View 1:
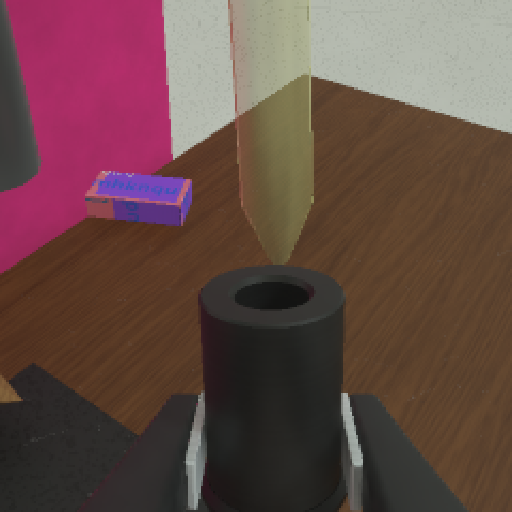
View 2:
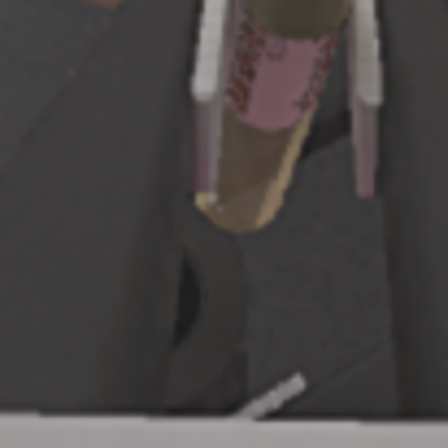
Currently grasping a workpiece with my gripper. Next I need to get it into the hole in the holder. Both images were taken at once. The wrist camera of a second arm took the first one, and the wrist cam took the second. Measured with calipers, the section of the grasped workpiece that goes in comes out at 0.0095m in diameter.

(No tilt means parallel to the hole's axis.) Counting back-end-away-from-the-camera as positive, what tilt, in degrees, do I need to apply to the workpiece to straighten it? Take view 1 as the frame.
3 degrees
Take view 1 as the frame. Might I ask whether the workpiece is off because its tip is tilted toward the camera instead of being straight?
No
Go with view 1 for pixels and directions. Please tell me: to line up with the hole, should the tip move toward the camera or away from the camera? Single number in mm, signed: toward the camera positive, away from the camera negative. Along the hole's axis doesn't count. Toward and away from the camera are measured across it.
-11
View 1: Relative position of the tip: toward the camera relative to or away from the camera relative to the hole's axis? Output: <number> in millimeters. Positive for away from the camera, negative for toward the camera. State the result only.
-11
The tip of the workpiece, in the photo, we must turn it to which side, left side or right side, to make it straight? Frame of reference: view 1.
left
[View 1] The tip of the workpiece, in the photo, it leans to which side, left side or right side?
right
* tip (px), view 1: (279, 260)
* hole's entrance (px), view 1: (271, 291)
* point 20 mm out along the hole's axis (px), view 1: (269, 166)
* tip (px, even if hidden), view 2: (231, 212)
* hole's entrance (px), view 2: (148, 296)
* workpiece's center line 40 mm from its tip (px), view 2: (275, 58)
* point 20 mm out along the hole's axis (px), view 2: (147, 238)
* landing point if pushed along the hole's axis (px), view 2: (228, 240)
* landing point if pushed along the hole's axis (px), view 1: (279, 322)
